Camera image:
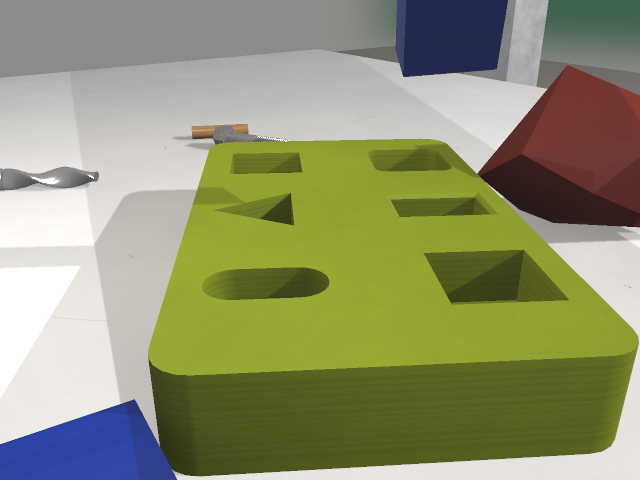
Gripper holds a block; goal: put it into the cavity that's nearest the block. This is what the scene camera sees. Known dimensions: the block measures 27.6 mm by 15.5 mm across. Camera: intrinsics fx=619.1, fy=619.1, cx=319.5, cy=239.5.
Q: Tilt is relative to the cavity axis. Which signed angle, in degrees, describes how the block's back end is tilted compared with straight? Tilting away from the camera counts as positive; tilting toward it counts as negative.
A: -21.9°

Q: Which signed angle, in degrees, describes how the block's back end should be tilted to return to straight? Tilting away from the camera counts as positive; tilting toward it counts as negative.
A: +21.9°

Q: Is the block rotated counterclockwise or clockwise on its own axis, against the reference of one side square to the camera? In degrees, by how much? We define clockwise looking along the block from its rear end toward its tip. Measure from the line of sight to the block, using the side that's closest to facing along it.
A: counterclockwise, 13.9°

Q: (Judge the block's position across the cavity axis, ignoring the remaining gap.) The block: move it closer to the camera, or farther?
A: Farther

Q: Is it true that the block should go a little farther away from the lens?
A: Yes
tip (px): (444, 61)
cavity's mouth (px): (439, 204)
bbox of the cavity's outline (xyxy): [390, 193, 492, 215]
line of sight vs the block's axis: 60.4°
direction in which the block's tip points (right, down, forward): [0.06, 0.70, 0.71]
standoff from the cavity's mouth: 47.9 mm
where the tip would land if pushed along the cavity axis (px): (432, 209)
